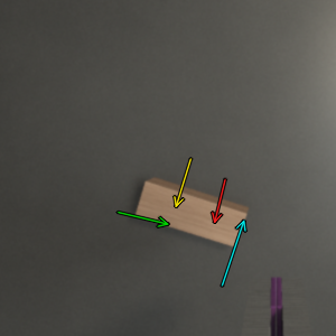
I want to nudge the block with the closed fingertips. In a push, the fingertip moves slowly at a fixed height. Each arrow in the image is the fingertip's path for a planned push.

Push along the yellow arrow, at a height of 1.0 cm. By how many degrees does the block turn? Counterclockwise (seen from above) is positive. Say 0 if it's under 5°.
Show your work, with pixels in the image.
The push goes from [190, 158] to [176, 206].
In the image, it goes mostly down.
The center of mass is at [194, 211].
The push's line passes left of the center of mass.
Pushing down, left of the center of mass, turns it counterclockwise.
Answer: 28
